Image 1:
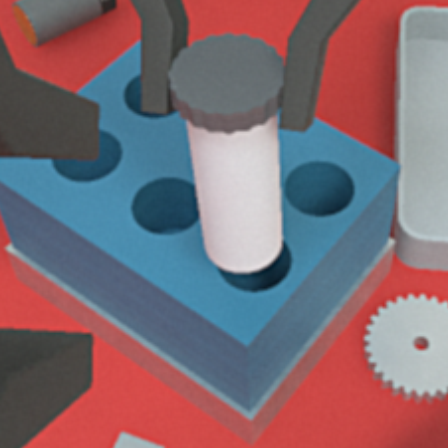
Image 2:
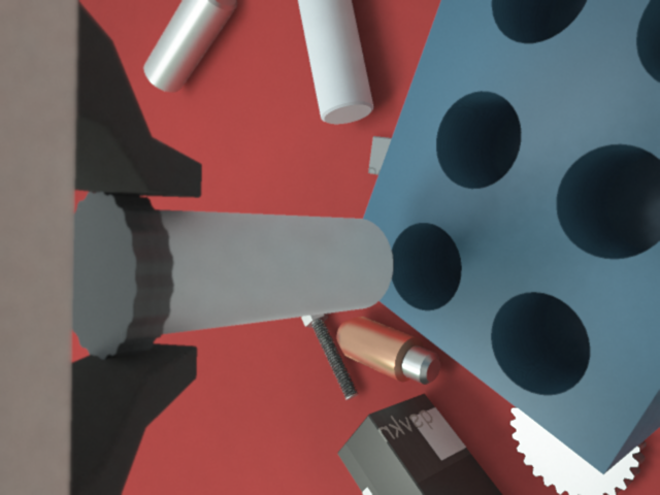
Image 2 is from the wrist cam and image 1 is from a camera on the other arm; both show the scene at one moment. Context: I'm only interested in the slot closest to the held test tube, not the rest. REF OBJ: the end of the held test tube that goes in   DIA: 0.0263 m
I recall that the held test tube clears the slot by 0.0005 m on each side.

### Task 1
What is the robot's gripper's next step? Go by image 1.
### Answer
Swing the held test tube's back end 2 deg toward the camera, pivoting on its tip. Move the held test tube 4 mm right and 7 mm away from the camera. Then slide it straight in.
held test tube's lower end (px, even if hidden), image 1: (243, 242)
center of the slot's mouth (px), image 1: (254, 260)
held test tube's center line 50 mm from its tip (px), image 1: (234, 141)
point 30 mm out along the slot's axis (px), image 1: (253, 210)
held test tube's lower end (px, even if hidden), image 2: (359, 263)
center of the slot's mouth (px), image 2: (423, 266)
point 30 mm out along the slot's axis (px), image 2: (357, 274)
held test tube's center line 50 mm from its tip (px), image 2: (216, 269)
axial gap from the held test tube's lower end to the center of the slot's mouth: 21 mm
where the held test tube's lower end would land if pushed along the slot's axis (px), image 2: (404, 259)
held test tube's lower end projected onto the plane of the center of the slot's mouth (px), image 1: (244, 276)

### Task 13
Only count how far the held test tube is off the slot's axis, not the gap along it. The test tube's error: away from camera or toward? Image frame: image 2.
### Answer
Away from the camera.

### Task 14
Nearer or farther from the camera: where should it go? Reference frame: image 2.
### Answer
nearer
